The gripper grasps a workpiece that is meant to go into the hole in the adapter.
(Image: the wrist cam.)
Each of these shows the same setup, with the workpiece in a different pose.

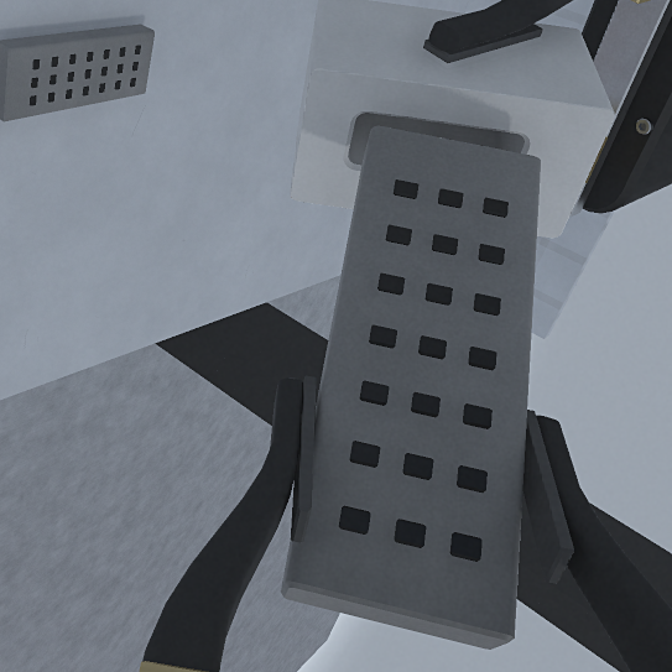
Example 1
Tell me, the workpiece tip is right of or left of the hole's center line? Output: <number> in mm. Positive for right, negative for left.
+3.3
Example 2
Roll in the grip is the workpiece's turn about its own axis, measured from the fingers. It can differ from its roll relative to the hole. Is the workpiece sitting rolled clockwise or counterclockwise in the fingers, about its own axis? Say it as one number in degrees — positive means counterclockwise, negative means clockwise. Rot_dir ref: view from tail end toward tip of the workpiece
+0.7
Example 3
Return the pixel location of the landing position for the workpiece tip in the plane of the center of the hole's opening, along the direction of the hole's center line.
(448, 145)
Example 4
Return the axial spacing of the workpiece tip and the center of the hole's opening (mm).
4.7 mm

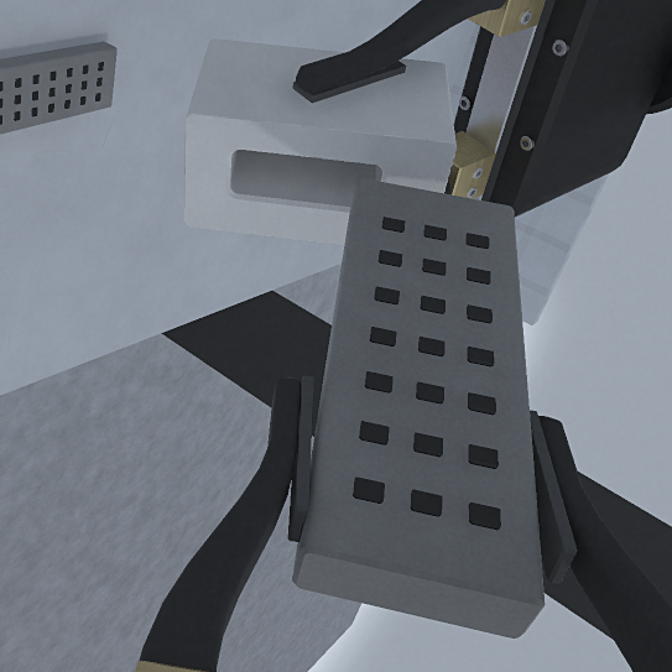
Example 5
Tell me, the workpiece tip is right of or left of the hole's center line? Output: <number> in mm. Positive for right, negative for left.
+31.7
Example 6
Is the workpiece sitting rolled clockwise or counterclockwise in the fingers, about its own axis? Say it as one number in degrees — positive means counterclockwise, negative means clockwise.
0.0
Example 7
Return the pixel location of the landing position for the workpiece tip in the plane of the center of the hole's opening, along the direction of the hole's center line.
(427, 182)
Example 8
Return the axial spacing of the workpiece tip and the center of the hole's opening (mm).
12.0 mm

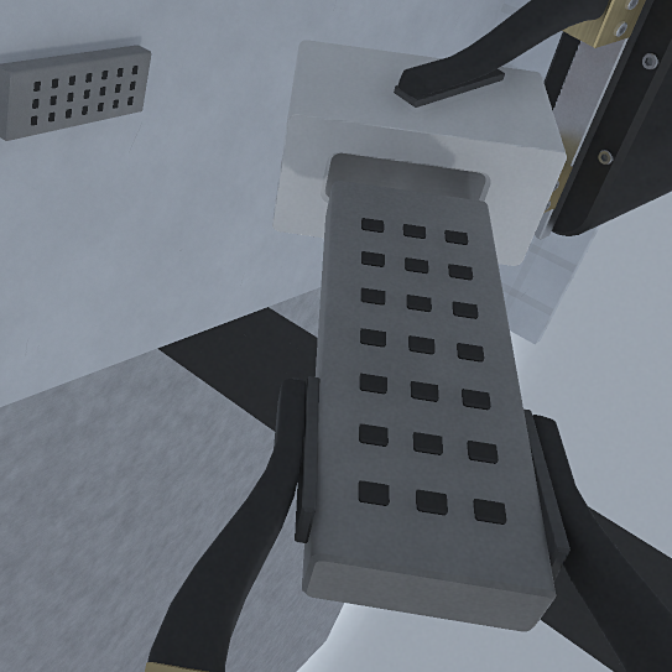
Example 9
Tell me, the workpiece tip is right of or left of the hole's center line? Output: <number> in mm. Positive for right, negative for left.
0.0
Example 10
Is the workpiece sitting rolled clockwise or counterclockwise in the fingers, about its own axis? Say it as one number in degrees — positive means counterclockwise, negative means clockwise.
0.0
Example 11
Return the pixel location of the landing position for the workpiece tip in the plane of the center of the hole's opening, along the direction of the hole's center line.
(404, 188)
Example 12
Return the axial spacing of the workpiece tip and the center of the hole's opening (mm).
9.4 mm

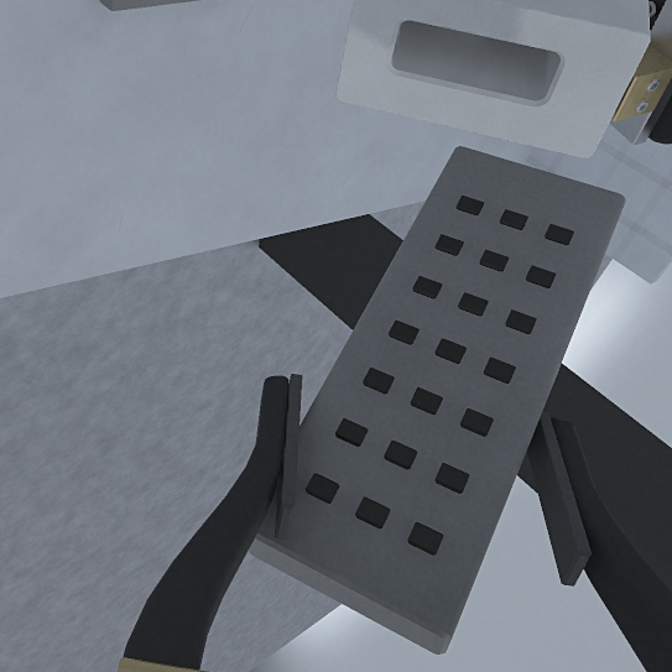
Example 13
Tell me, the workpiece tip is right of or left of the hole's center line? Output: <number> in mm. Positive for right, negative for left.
+17.9
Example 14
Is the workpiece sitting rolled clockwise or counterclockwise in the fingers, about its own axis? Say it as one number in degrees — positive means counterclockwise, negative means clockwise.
+10.2
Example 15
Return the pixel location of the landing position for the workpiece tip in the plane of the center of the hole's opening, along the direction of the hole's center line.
(541, 107)
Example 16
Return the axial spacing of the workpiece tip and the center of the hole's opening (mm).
31.1 mm

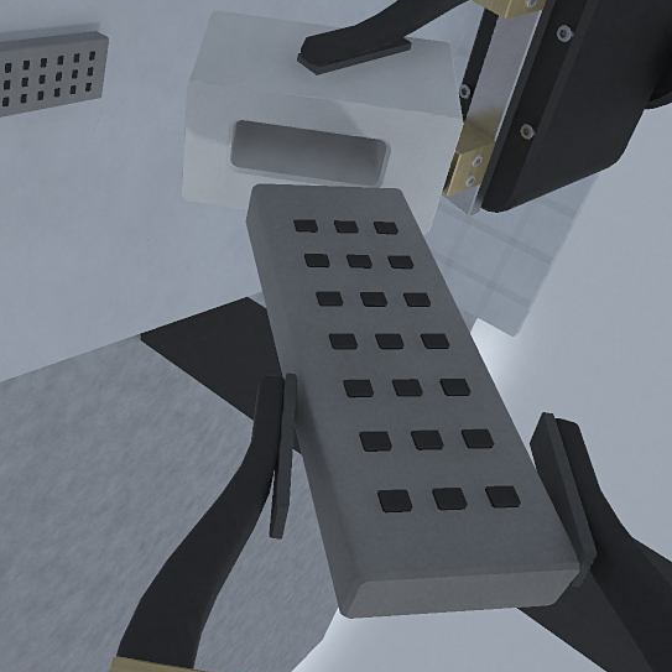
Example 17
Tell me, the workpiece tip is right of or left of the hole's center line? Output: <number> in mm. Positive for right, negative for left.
+5.3
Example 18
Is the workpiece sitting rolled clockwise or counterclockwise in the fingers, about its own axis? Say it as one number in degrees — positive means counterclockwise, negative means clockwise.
-3.0
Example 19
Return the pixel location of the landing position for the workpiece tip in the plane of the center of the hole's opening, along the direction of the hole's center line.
(325, 172)
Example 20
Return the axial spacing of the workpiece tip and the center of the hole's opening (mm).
14.5 mm

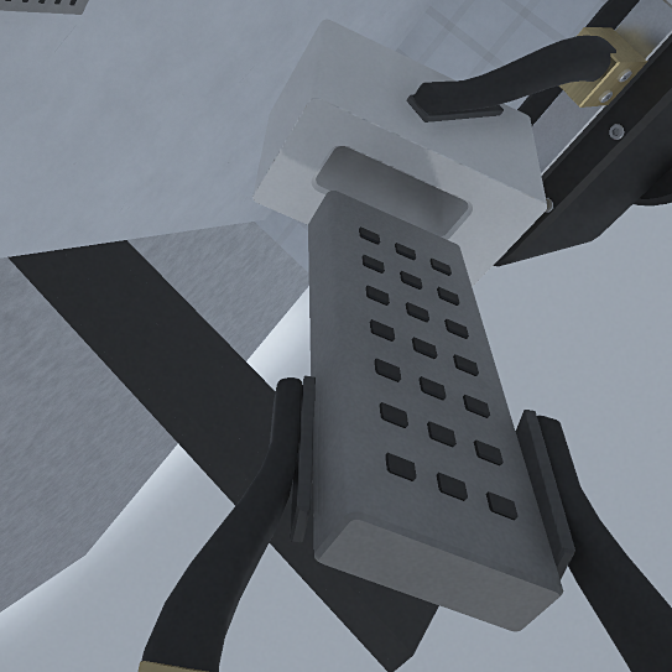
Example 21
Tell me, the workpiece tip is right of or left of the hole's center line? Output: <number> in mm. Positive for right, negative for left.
-1.8
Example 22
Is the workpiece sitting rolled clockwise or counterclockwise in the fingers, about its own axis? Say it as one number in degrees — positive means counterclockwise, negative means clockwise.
-18.4
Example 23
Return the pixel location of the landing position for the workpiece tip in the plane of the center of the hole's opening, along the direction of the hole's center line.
(384, 206)
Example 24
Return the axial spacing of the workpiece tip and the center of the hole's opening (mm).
12.1 mm

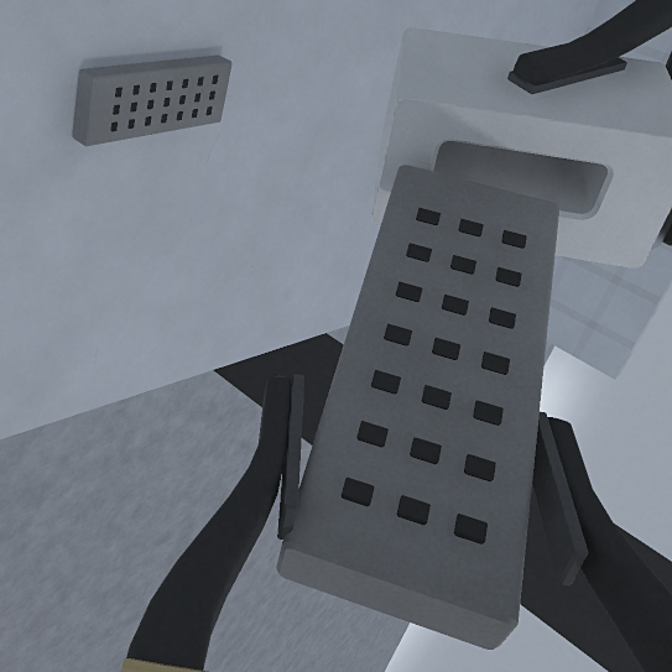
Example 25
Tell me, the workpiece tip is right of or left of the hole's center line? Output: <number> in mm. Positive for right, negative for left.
-10.6
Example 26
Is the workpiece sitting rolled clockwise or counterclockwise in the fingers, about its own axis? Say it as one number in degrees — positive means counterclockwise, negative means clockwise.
+0.9
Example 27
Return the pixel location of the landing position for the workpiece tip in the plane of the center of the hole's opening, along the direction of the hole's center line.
(471, 190)
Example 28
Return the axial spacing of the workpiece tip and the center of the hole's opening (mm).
5.2 mm

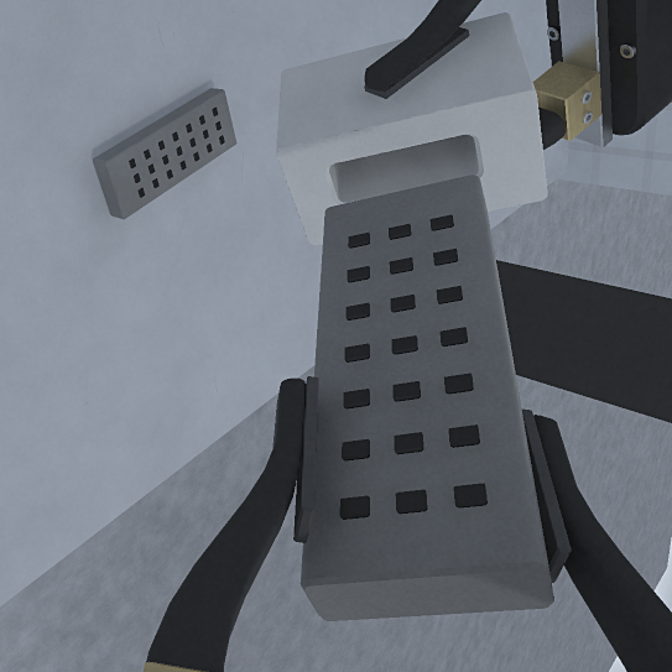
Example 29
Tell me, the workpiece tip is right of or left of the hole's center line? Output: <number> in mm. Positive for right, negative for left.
-0.8
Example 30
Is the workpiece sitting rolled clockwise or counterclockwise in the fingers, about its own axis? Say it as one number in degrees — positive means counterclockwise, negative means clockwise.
+26.1
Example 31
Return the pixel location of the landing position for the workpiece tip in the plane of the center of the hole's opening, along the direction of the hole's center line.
(398, 151)
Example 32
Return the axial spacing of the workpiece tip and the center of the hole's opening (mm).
24.4 mm
